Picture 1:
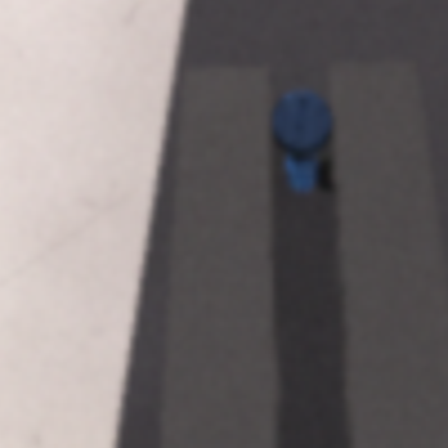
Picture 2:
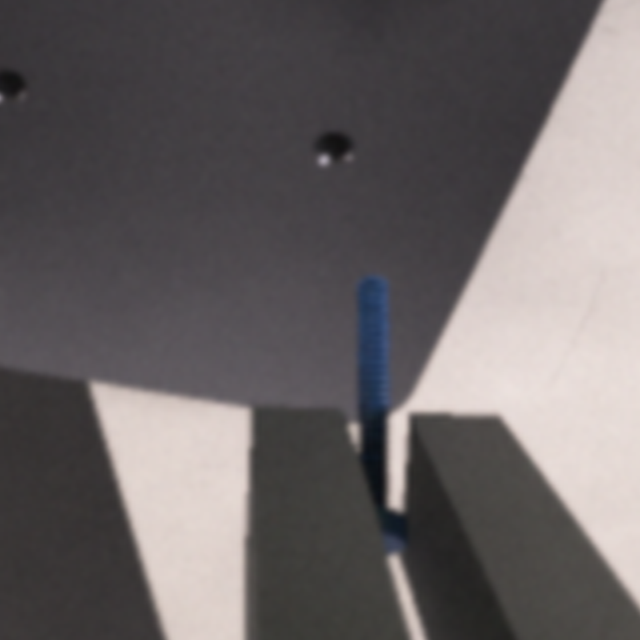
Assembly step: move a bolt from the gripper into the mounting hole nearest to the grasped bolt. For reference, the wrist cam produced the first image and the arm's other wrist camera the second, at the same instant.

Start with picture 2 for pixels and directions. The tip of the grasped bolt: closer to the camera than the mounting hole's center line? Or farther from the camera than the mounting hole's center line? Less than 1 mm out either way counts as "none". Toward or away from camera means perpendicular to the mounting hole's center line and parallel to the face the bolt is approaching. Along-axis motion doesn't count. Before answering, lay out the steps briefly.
Tip at [372, 284], mounting hole at [333, 148]
Gap along the axis ≈ 19.6 mm
Pushed straight in, it lands at [365, 144]
Its miss has a component of 1.9 px closer to the camera
Scale that way ≈ 7.36 px/mm
Offset = 1.9 / 7.36 = 0.3 mm
Answer: none
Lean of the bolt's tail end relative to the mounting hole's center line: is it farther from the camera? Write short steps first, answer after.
If it were straight, the bolt would be seen about 47° from end-on
It's seen about 57° from end-on
Its tail end leans 57 - 47 = 10° farther from the camera, so its tip points closer to the camera
Answer: Yes
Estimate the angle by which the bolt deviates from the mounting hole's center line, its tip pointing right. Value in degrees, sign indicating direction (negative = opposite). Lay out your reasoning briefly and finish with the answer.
Tip at [372, 284]
20 mm back along its center line: [373, 479]
If it were straight, that would be at [380, 456]
The difference has a component of 6.7 px left
At about 11.77 px/mm, that's 6.7 / 11.77 = 0.6 mm
Its tail end leans asin(0.6 / 20) = 2° that way, so its tip points right
Answer: +2
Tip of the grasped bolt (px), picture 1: [302, 177]
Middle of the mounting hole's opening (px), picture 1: [329, 174]
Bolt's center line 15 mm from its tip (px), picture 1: [301, 147]
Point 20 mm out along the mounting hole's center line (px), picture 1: [332, 170]
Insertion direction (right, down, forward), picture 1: [-0.01, 0.12, 0.99]
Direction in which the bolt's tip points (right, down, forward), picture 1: [-0.01, 0.30, 0.95]
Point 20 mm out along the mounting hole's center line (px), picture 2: [337, 290]
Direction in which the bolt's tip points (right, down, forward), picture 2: [0.04, -0.84, 0.55]
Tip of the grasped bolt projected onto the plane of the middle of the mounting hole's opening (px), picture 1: [302, 180]
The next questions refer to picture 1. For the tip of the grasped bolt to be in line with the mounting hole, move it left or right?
Right
